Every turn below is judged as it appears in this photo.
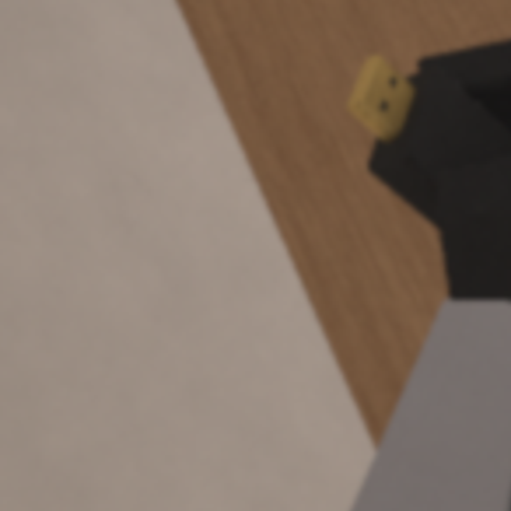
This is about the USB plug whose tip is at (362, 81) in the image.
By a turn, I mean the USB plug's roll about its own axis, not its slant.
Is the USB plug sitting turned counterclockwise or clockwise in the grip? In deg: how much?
26 deg clockwise
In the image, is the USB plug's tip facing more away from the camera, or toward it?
toward
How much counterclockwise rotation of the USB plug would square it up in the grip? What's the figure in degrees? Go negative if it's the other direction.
26
